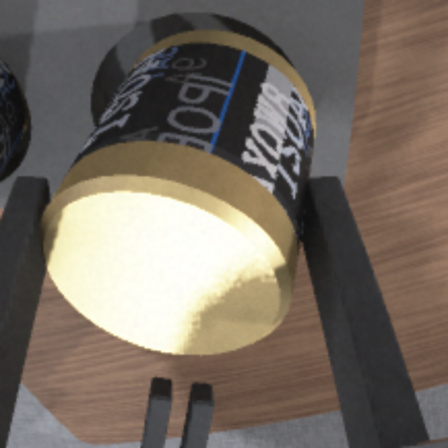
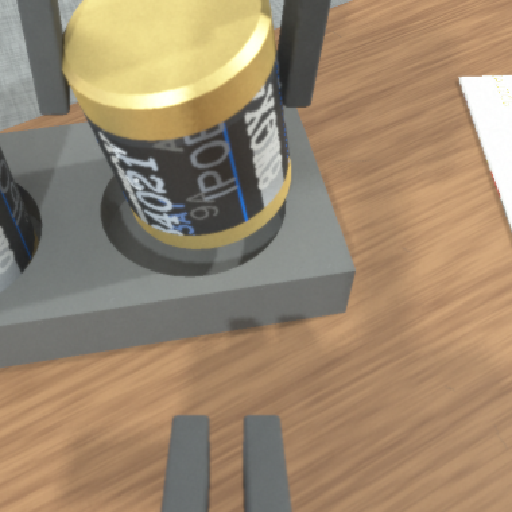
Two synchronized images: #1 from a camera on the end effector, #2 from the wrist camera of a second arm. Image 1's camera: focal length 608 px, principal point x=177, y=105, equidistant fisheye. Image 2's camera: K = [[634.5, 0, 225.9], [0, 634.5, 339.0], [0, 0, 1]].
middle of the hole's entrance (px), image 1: x=197, y=113
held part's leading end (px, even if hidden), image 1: x=218, y=114
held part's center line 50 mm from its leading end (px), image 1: x=168, y=254
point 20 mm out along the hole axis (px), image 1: x=192, y=156
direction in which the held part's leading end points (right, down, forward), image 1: [0.25, -0.55, 0.80]
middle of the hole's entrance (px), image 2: x=193, y=202
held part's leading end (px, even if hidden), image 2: x=210, y=184
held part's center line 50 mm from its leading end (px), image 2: x=169, y=49
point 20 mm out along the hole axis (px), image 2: x=188, y=153
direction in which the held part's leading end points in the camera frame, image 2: [0.17, 0.44, 0.88]
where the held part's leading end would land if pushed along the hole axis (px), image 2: x=210, y=194
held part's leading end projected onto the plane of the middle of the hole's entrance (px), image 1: x=218, y=105
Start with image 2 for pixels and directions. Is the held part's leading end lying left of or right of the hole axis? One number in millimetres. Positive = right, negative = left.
+5.7
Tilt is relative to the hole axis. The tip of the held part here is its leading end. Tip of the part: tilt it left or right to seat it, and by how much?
Left by 9°
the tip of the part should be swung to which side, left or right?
left
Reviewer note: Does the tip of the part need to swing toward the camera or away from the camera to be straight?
The tip needs to swing 5° toward the camera.
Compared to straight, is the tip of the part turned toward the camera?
No
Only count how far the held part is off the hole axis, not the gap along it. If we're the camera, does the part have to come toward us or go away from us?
toward us
